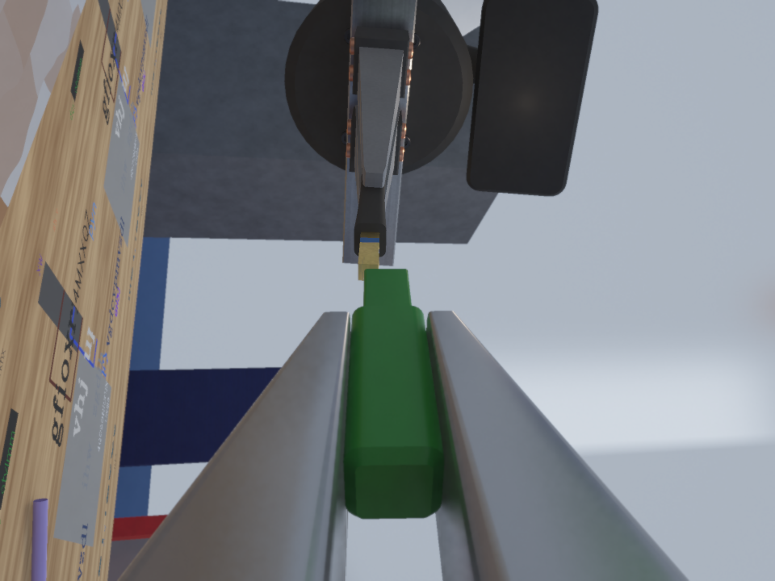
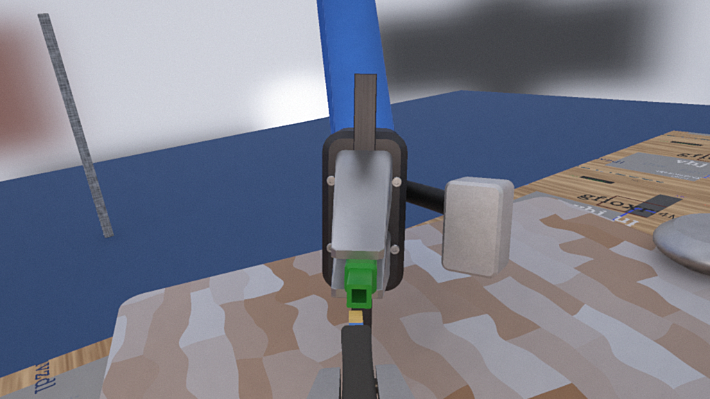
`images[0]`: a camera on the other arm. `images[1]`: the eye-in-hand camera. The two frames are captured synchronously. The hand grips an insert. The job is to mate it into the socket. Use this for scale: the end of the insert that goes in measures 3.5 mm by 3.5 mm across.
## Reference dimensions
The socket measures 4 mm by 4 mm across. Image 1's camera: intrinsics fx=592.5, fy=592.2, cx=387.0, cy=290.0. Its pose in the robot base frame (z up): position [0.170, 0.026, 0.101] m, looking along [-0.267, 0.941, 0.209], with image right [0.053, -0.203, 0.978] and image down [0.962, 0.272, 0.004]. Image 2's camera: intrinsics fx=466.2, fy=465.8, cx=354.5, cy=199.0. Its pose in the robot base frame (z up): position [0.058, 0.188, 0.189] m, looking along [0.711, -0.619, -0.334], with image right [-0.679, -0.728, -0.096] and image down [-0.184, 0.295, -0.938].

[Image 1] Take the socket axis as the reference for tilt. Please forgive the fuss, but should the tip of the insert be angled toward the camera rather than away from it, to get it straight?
Yes
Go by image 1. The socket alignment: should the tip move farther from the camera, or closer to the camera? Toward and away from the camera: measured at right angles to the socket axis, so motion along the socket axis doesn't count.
closer
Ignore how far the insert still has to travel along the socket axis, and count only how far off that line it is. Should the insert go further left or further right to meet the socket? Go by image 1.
right
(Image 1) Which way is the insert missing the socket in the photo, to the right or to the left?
It's missing it to the left.
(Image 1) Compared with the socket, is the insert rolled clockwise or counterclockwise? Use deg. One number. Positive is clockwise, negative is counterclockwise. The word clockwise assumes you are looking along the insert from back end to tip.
-1
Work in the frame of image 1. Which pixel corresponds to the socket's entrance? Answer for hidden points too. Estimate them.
(386, 287)
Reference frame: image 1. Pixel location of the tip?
(368, 272)
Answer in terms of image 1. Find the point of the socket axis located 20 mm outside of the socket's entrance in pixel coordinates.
(383, 237)
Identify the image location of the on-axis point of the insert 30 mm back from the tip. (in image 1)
(372, 200)
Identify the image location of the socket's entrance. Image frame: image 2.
(359, 296)
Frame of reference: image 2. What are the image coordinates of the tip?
(355, 316)
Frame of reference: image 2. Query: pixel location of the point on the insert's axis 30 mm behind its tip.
(358, 378)
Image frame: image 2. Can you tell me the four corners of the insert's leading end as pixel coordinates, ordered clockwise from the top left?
(348, 310), (361, 310), (362, 322), (348, 323)
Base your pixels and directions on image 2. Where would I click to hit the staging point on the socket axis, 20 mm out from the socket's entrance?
(356, 329)
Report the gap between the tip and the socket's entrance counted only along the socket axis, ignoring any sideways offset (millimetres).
6.8 mm
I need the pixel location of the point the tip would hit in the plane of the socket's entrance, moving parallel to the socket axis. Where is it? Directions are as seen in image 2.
(356, 306)
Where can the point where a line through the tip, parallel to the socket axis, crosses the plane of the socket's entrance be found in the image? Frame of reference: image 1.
(368, 291)
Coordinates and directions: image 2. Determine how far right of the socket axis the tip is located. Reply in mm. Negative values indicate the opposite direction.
-0.5
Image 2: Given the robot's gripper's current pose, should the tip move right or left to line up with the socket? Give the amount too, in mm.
right, 0.5 mm
